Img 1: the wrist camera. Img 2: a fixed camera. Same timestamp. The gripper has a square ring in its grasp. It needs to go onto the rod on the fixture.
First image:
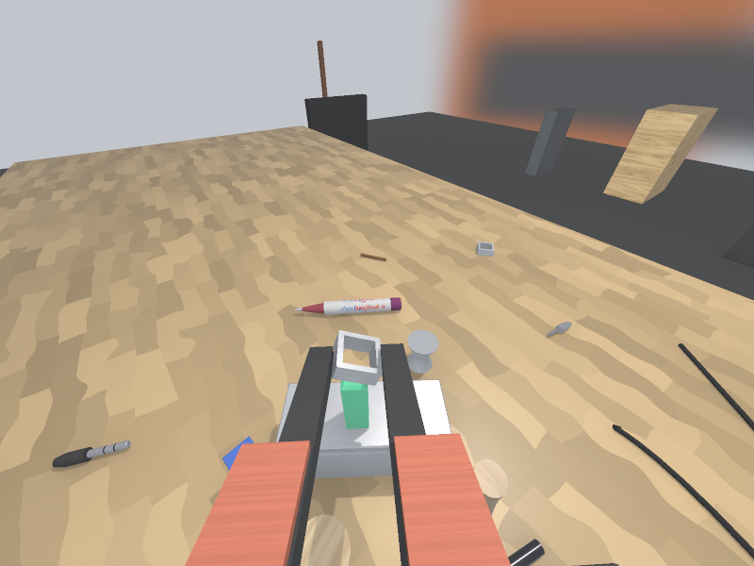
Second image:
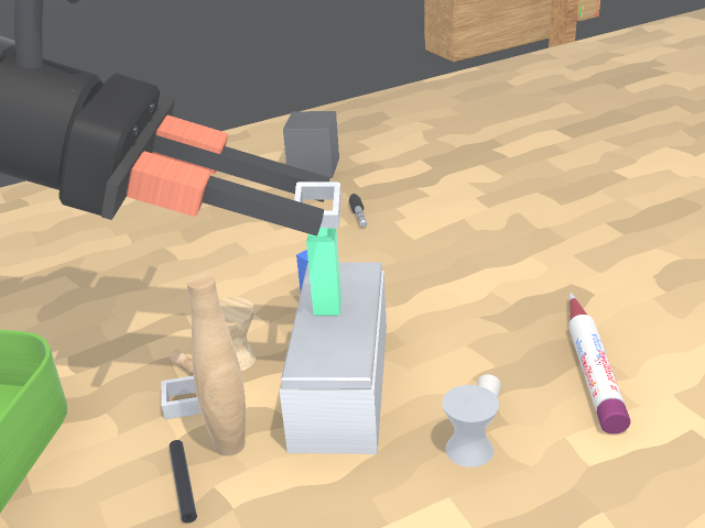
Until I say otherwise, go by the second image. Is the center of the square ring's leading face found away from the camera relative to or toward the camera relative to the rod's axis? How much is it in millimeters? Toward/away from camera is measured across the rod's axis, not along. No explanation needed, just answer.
Toward, 0.7 mm

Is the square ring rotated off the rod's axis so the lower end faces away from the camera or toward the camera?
Away

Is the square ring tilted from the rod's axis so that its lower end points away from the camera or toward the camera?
Away

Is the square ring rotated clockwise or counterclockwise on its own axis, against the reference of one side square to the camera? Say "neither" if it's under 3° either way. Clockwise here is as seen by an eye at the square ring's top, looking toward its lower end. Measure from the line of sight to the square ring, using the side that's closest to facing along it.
Clockwise
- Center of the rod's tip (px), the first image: (354, 376)
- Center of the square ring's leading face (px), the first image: (354, 363)
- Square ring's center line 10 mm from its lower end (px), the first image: (359, 352)
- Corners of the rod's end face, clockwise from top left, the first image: (344, 367), (364, 367), (364, 384), (343, 385)
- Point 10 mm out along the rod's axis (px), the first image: (353, 366)
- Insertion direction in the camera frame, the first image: [0.00, 0.77, 0.64]
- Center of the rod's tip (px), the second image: (321, 232)
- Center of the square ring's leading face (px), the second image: (318, 211)
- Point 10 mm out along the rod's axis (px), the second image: (320, 217)
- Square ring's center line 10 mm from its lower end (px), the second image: (317, 199)
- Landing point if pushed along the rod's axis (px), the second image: (320, 232)
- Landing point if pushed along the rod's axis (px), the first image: (355, 376)

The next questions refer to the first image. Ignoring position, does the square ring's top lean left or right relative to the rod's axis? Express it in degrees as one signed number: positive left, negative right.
-20

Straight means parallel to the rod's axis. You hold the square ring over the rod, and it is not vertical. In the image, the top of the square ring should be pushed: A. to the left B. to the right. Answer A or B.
A
